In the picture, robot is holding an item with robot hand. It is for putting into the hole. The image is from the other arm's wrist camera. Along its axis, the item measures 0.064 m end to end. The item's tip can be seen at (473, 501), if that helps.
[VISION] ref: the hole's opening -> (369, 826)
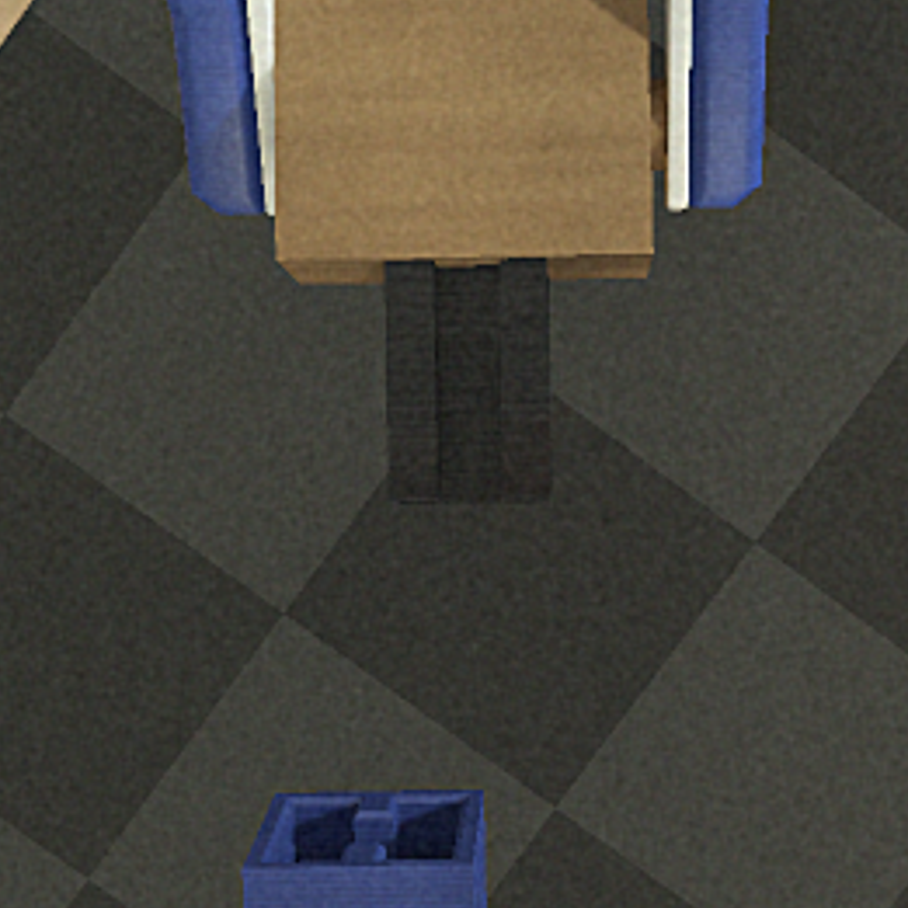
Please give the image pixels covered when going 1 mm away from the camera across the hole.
3.8

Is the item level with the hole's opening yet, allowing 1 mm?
No

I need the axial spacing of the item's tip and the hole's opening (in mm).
29.3 mm

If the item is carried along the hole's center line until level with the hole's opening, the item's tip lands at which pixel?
(481, 822)

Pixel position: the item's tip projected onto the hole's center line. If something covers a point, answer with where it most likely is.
(358, 504)

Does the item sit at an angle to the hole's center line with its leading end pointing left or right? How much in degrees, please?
Left, 1°

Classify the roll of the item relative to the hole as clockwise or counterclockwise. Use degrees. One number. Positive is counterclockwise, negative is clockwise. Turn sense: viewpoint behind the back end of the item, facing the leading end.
1

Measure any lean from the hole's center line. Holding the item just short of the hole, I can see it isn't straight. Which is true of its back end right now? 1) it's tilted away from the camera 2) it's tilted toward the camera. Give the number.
1

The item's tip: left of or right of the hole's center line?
Right

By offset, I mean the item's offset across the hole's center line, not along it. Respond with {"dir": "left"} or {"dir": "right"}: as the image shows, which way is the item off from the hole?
{"dir": "right"}
